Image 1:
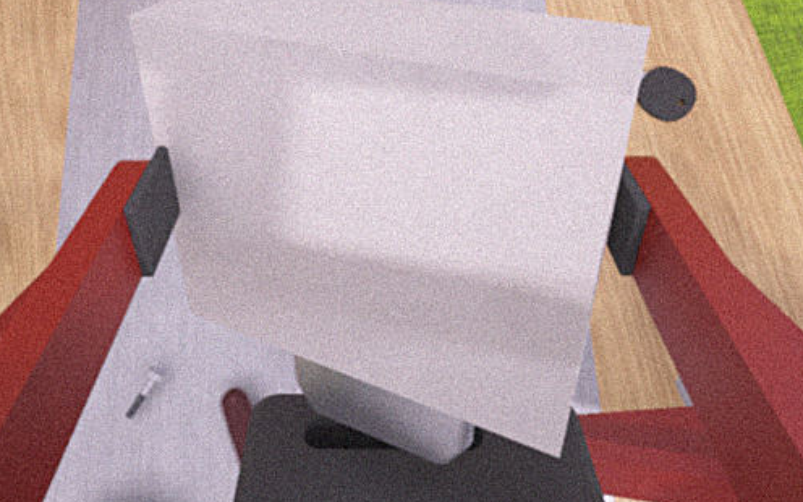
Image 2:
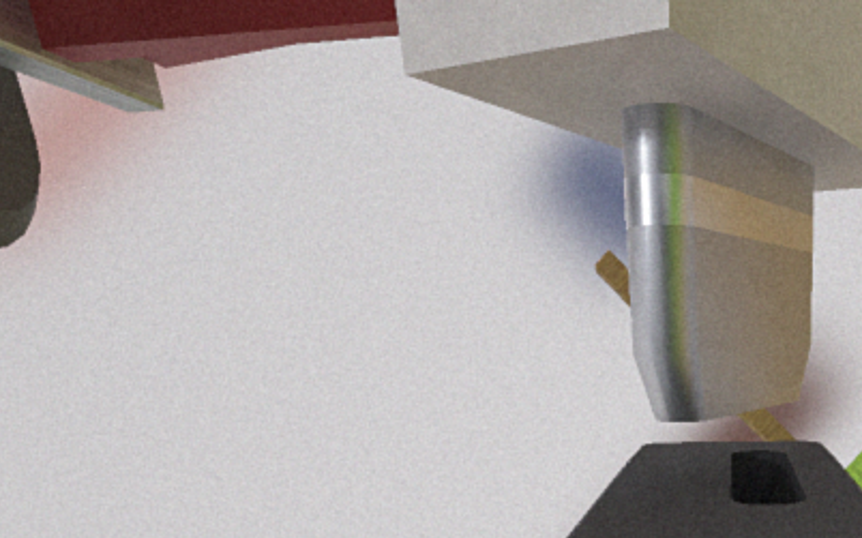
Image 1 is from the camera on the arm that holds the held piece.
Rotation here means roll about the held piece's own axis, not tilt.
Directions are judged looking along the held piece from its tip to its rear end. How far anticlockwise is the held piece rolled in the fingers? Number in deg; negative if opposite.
25

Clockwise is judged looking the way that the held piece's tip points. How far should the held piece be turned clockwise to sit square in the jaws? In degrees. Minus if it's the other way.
-25

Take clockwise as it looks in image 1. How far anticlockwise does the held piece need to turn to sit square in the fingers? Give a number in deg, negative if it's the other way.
25

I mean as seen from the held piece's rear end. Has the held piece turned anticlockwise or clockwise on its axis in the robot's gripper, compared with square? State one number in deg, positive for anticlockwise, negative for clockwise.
-25
